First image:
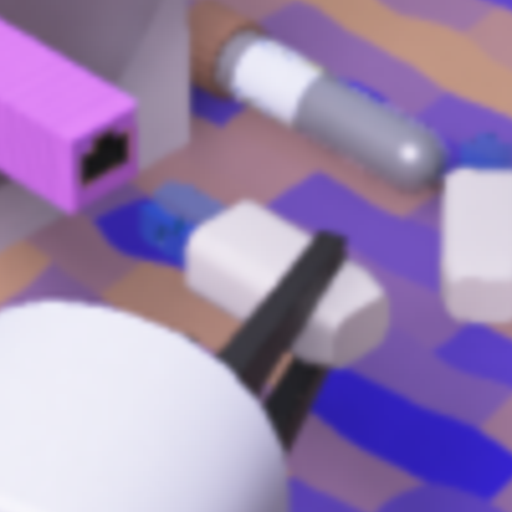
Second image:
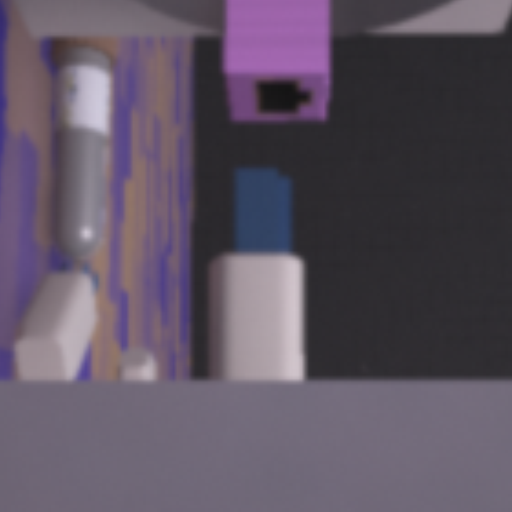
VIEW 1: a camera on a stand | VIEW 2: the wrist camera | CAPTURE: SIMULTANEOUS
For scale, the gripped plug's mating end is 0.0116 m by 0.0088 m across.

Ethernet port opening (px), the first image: (105, 158)
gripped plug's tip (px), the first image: (161, 209)
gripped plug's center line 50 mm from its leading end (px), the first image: (360, 331)
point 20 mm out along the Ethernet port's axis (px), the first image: (181, 205)
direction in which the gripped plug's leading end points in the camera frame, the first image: [-0.73, -0.49, 0.48]
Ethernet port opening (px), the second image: (277, 97)
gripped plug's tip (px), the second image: (256, 182)
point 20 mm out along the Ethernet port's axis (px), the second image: (278, 210)
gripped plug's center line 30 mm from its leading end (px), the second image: (256, 360)
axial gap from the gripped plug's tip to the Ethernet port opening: 15.0 mm
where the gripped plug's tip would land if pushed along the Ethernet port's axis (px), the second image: (256, 97)
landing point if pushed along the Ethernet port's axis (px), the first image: (105, 174)
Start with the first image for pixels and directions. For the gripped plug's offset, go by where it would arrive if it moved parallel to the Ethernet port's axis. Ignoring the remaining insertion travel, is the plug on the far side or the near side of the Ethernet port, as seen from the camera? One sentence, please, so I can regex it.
It is on the far side.
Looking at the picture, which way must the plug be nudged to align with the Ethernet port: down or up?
Up
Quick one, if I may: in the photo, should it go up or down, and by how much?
Up, 2.5 mm
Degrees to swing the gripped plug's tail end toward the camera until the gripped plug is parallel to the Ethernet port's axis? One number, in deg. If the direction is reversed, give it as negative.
0
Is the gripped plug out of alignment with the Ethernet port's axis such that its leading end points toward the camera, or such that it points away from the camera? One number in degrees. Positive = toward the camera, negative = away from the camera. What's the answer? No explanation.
0
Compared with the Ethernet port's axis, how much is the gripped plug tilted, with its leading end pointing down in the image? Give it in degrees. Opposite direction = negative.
0
